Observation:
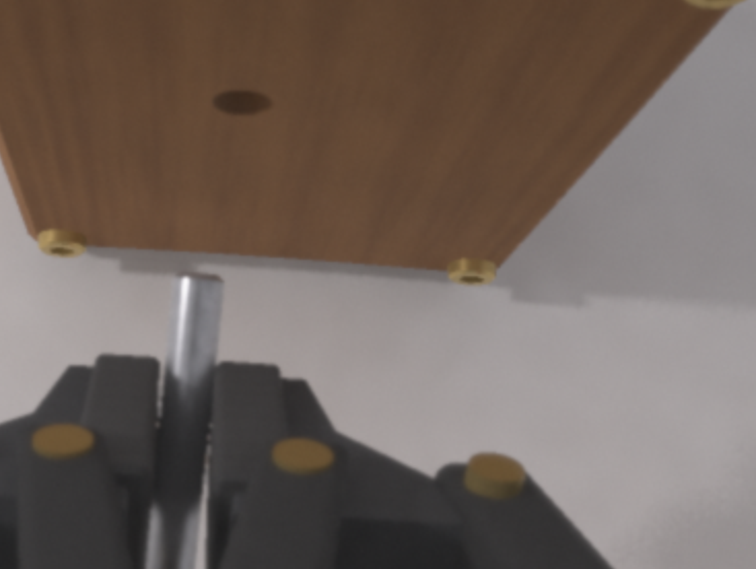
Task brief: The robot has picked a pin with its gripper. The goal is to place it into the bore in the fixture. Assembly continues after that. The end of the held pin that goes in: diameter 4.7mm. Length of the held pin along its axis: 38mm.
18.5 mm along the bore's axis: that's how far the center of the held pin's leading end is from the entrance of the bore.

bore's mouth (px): (242, 103)
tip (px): (199, 273)
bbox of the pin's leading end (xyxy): [180, 271, 218, 275]
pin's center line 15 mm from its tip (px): (183, 437)
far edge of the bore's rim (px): (241, 115)
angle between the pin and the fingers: 67.9°
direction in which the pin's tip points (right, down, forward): [0.10, -0.98, -0.16]
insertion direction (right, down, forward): [0.06, -0.99, 0.10]
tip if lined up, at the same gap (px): (233, 284)
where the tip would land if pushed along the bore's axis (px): (210, 88)

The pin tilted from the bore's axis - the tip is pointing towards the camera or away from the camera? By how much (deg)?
15.0° towards

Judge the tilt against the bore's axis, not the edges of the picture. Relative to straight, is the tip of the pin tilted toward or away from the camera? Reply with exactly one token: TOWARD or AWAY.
TOWARD

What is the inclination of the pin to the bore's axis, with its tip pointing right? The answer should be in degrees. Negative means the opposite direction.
2.5

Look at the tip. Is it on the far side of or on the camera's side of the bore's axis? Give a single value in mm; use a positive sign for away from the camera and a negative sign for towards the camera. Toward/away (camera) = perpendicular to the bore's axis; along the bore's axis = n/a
-3.0

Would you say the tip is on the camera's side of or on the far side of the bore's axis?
camera's side
